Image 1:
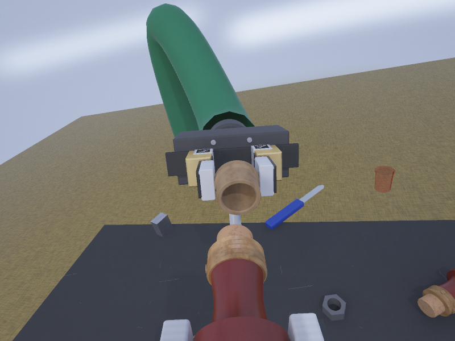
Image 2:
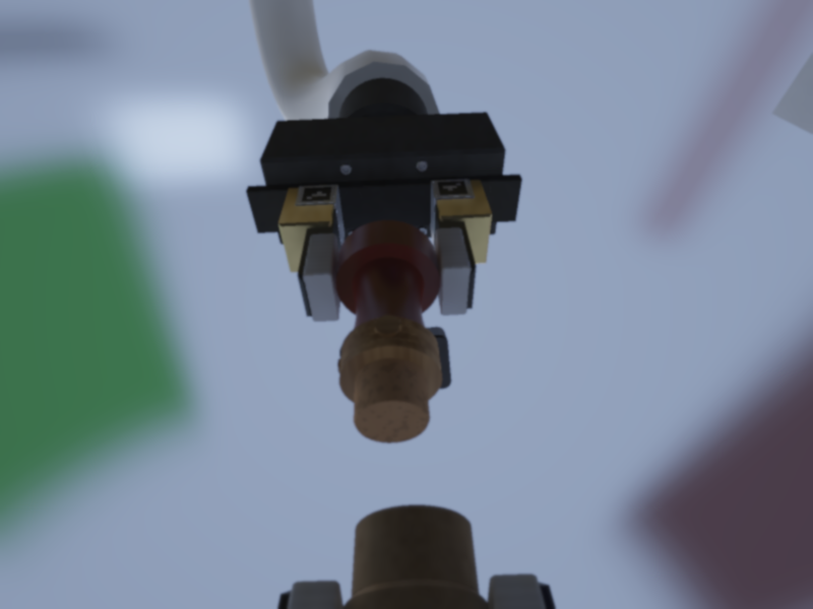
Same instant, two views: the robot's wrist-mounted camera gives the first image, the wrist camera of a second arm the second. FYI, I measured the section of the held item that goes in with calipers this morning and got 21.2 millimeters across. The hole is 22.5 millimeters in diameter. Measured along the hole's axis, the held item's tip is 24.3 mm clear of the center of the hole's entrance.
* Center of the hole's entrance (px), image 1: [239, 198]
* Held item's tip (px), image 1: [234, 237]
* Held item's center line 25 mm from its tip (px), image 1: [236, 272]
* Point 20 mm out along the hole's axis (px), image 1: [242, 219]
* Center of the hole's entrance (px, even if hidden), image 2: [413, 528]
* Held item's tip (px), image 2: [391, 423]
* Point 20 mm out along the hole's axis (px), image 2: [411, 455]
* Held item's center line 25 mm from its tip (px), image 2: [390, 355]
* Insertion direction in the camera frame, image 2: [0.02, 0.68, -0.73]
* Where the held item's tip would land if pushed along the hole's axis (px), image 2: [391, 513]
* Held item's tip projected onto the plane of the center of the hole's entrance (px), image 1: [232, 210]
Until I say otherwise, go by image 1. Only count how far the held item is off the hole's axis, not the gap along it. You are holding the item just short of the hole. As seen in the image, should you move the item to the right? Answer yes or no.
Yes
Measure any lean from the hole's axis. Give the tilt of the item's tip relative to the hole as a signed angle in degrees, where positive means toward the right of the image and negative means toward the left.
+2°
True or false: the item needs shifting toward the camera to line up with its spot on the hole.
True
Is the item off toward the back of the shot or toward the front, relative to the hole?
Toward the back
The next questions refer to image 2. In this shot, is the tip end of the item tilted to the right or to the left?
It's tilted to the right.
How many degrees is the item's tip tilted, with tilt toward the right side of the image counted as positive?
2°
